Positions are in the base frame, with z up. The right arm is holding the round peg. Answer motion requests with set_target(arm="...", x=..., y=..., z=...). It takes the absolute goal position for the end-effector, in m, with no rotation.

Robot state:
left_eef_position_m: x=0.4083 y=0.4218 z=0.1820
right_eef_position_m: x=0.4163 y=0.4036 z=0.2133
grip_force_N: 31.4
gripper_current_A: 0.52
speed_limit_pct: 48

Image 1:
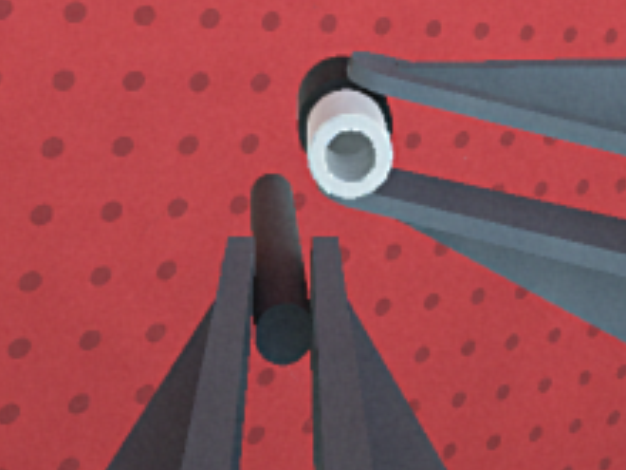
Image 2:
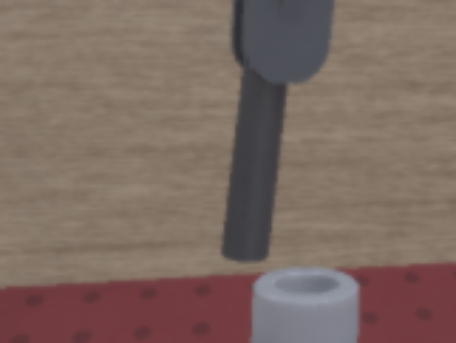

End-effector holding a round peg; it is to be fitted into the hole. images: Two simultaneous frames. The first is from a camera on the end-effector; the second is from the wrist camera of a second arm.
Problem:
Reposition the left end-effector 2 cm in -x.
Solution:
set_target(arm="left", x=0.3883, y=0.4218, z=0.1820)
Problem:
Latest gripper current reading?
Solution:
0.52 A
